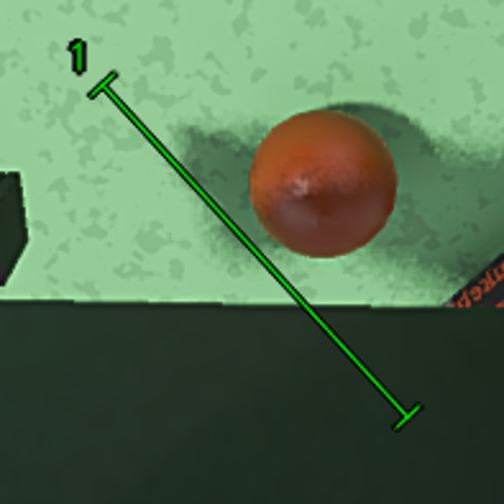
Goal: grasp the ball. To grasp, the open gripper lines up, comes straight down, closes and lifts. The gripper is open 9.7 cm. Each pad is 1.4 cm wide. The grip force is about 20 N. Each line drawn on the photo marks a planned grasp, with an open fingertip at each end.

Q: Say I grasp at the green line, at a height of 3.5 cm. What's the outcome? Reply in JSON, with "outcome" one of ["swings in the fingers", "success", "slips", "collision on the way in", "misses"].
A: {"outcome": "misses"}
